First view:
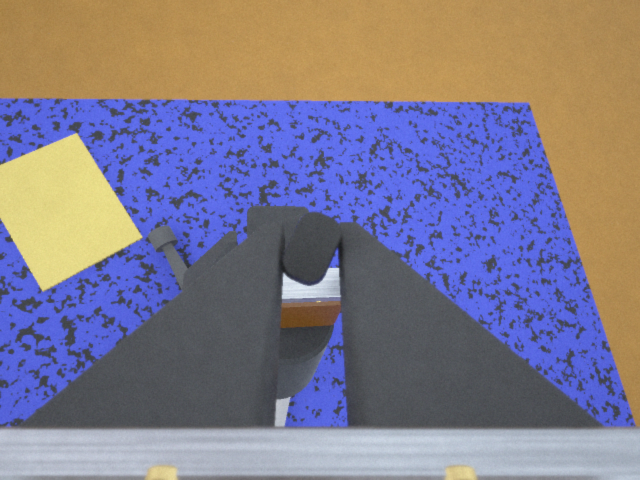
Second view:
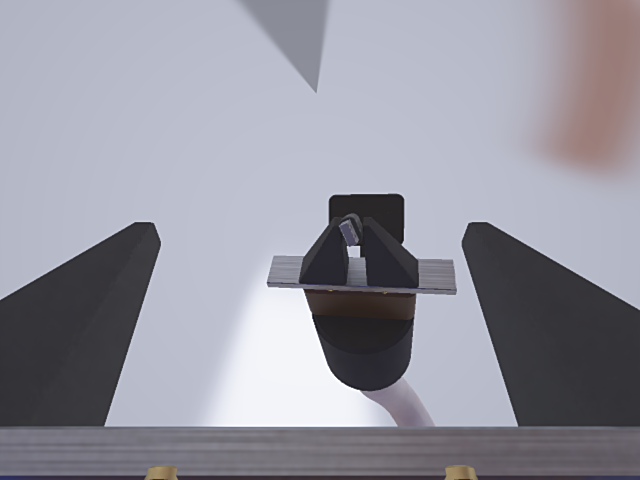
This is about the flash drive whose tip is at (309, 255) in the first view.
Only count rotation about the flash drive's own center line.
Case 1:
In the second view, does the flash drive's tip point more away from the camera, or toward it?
Toward
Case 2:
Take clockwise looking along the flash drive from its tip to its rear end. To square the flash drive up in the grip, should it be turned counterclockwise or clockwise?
Clockwise
